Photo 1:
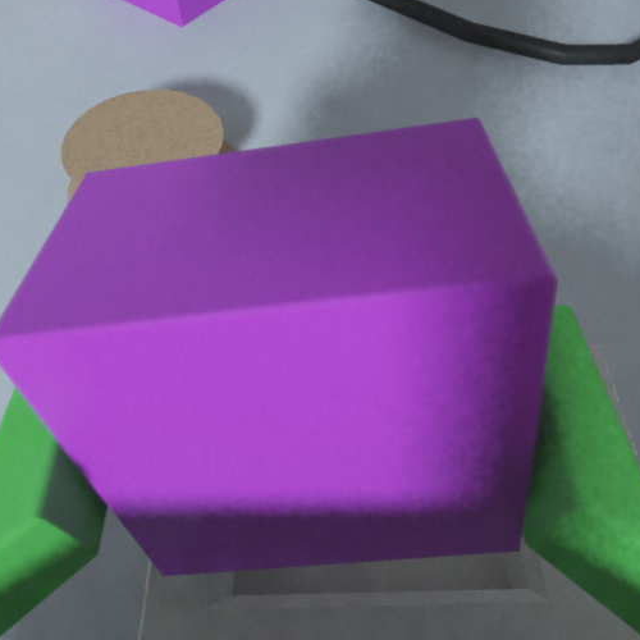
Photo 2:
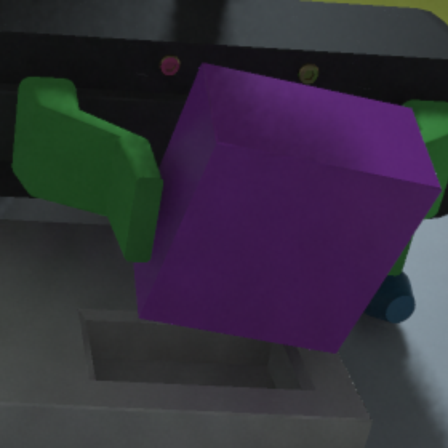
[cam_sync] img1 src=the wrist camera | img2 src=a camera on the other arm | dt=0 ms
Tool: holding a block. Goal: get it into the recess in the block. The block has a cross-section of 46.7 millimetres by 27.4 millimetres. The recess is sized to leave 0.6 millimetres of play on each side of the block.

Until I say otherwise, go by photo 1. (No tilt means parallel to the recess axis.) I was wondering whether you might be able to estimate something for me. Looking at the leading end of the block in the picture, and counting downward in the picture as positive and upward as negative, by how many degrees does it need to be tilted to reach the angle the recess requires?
-14°
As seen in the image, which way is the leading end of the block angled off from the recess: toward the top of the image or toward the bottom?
bottom
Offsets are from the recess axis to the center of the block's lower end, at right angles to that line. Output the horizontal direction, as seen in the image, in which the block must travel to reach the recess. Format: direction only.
right
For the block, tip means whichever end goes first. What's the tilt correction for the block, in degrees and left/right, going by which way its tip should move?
9° left
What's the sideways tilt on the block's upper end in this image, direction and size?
Left, 9°
